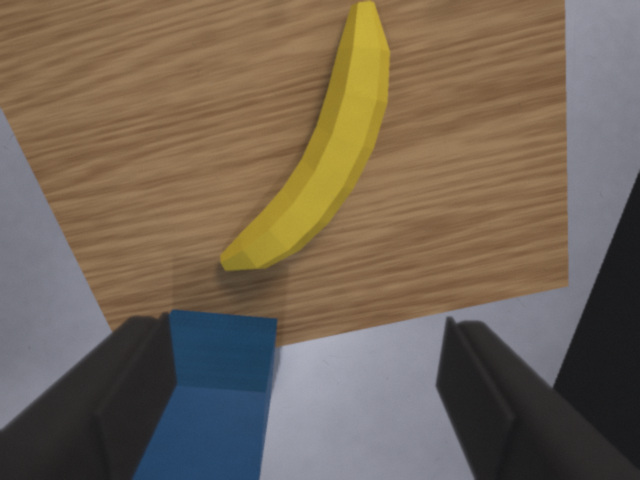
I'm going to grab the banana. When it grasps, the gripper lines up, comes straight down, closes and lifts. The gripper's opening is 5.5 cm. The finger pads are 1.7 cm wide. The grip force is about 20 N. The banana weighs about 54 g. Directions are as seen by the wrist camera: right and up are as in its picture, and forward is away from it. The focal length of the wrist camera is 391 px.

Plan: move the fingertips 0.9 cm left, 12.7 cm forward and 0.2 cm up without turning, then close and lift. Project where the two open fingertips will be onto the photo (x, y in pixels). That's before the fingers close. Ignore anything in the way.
(245, 278) and (349, 280)

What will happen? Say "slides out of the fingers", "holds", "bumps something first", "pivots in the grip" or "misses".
bumps something first
